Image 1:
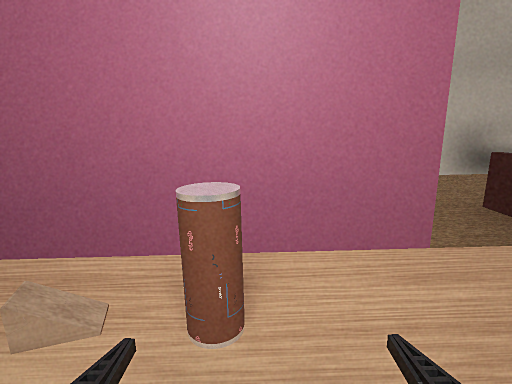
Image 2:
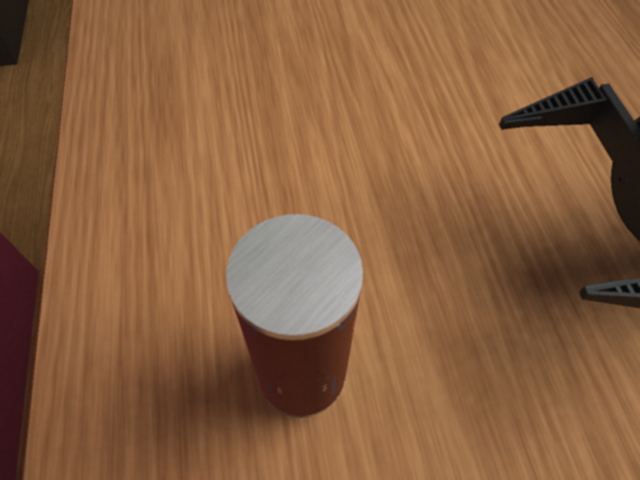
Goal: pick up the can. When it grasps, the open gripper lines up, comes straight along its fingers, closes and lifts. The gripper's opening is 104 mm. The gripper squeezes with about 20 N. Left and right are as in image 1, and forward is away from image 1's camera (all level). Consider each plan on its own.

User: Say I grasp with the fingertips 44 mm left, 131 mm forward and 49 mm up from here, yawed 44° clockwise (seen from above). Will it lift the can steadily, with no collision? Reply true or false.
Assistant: false

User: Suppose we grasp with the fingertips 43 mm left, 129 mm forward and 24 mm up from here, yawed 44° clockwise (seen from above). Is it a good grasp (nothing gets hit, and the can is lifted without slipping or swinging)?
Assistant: Yes

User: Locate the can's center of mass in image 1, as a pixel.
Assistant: [212, 262]

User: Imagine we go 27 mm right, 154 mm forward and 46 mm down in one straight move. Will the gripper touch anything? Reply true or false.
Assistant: true

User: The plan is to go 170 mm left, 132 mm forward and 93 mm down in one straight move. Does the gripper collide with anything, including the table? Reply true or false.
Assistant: true

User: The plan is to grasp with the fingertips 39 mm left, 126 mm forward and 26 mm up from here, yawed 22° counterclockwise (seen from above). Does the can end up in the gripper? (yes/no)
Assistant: yes

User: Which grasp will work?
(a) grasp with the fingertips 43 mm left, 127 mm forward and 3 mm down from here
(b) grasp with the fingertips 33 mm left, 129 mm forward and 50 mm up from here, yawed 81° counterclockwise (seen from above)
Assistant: (a)

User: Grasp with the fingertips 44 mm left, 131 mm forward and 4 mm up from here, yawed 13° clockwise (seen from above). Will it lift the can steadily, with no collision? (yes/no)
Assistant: yes
